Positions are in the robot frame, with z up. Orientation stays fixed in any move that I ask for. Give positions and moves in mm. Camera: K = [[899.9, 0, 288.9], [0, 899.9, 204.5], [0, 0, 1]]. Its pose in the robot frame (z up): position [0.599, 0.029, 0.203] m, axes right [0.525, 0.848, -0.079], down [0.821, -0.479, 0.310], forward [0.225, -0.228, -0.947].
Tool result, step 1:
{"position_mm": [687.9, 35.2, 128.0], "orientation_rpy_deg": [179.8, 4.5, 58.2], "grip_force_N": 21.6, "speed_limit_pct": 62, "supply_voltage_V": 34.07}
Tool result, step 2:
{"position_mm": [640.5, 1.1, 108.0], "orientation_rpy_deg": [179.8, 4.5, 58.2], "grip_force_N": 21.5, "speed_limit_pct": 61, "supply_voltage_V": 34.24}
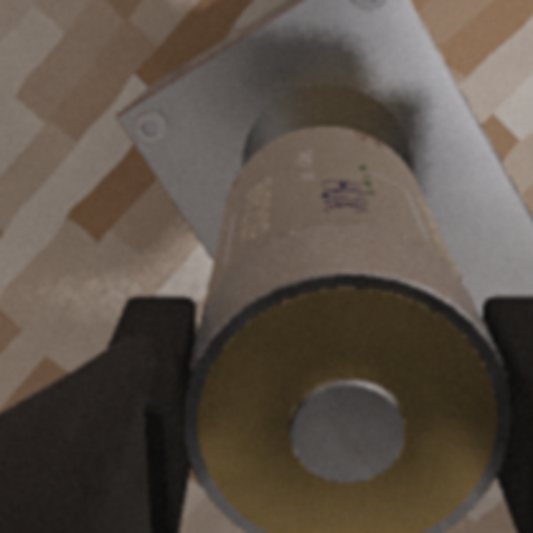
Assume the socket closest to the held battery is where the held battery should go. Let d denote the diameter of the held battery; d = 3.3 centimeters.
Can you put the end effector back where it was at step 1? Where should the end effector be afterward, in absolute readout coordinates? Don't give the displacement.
[687.9, 35.2, 128.0]
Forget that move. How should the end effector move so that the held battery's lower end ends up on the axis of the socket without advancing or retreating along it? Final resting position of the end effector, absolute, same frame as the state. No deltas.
[639.5, 0.7, 108.0]
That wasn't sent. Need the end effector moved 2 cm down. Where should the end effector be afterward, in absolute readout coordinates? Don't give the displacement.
[640.5, 1.1, 88.0]
